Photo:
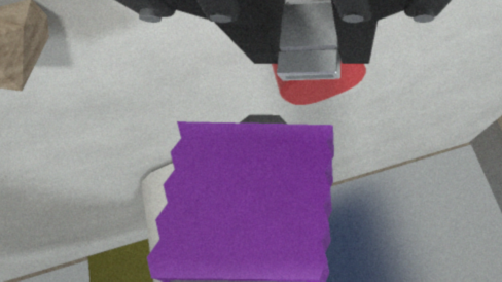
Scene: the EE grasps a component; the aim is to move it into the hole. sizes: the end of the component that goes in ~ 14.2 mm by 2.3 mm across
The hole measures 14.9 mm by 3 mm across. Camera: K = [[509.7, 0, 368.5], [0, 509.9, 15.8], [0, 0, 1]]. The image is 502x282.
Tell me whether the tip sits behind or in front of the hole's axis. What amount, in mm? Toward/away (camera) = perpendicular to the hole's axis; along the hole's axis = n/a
18.0 mm in front

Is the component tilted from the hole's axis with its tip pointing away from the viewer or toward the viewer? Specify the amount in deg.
7° away

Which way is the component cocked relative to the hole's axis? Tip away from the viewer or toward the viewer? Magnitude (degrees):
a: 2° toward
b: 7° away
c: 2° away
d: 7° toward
b

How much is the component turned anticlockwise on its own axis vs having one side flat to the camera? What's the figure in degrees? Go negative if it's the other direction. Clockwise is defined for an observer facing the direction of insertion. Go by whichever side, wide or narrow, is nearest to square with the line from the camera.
+10

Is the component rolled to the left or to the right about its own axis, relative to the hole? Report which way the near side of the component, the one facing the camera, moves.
Right

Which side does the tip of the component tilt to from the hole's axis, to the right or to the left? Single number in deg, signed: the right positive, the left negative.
+1

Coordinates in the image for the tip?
(264, 115)

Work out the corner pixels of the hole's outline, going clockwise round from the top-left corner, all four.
(282, 76), (332, 74), (334, 77), (285, 79)

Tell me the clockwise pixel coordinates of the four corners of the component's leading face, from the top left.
(249, 114), (279, 115), (279, 116), (250, 116)

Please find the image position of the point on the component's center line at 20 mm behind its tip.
(254, 201)

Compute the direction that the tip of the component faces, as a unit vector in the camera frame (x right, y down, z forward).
[0.01, -0.84, 0.54]

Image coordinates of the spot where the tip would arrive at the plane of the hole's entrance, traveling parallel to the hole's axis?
(271, 51)

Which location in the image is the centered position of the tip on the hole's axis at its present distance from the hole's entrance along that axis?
(304, 134)
